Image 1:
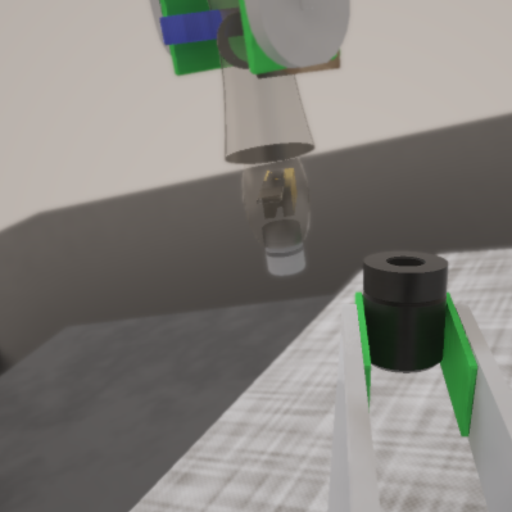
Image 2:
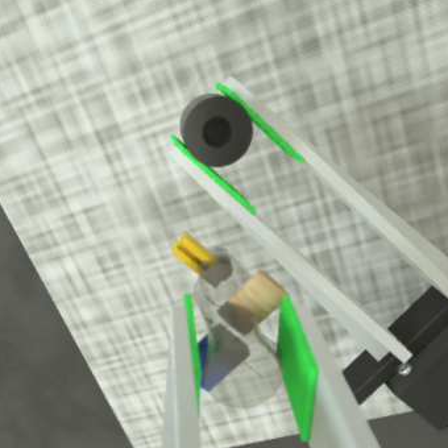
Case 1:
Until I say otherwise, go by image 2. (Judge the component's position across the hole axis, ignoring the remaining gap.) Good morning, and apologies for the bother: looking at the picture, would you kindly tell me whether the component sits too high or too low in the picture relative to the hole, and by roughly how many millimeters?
Too low, by 34.6 mm

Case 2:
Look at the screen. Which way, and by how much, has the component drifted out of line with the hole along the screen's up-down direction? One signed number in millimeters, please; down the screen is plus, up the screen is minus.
+34.6 mm

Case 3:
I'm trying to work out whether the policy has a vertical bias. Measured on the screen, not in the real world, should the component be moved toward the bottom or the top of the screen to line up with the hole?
Top

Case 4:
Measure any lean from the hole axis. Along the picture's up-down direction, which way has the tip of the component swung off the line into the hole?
Upward

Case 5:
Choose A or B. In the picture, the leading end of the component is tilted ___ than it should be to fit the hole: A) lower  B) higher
B

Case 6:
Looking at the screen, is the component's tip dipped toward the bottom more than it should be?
No
